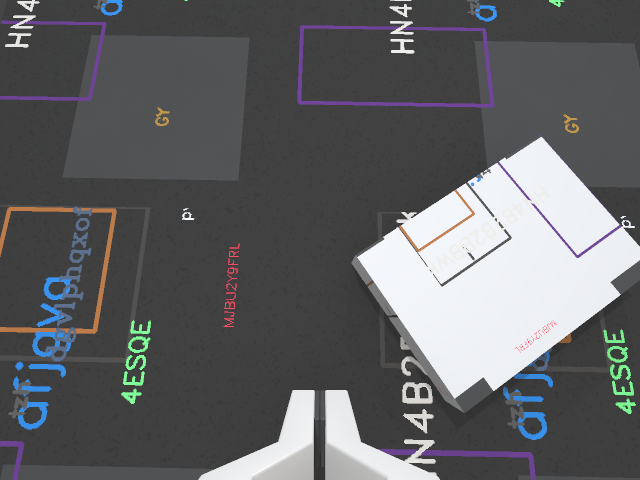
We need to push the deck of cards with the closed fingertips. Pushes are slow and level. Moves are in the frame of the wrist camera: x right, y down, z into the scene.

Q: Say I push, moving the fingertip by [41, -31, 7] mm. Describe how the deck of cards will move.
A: It slides along with almost no turn.

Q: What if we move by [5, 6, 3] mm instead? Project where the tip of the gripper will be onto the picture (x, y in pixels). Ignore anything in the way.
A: [332, 423]
